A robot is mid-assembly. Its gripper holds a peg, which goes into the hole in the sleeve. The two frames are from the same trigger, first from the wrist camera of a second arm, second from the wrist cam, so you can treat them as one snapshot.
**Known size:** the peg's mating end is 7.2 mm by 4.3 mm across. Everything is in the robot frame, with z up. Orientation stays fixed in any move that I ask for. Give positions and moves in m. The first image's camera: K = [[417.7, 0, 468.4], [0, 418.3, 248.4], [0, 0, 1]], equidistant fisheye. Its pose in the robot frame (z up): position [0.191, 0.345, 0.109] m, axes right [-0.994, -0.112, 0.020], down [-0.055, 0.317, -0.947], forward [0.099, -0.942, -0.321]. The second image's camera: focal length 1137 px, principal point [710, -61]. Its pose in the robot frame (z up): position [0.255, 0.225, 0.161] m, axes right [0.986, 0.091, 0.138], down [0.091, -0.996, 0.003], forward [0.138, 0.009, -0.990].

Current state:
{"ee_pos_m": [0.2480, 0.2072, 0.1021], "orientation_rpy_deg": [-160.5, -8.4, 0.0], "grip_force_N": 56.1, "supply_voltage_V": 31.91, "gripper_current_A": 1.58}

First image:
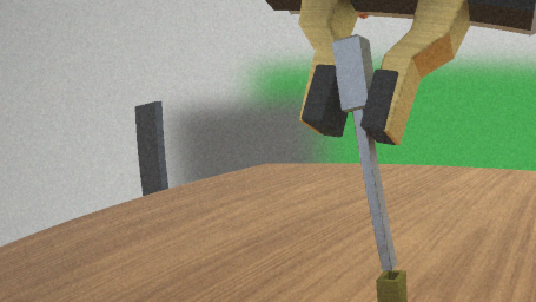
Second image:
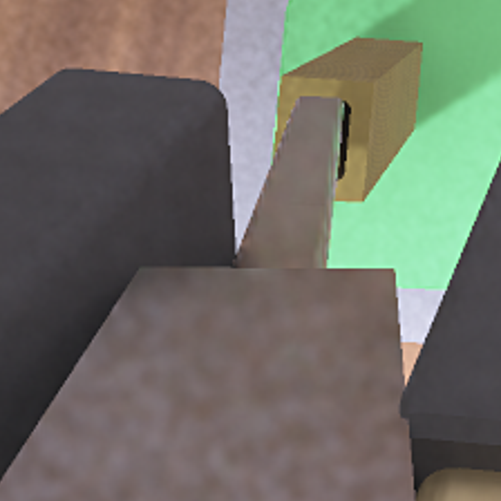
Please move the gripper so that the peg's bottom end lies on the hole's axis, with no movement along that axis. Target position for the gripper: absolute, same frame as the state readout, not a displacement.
[0.2479, 0.2062, 0.1021]
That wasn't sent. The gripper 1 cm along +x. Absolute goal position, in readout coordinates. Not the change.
[0.2580, 0.2072, 0.1021]
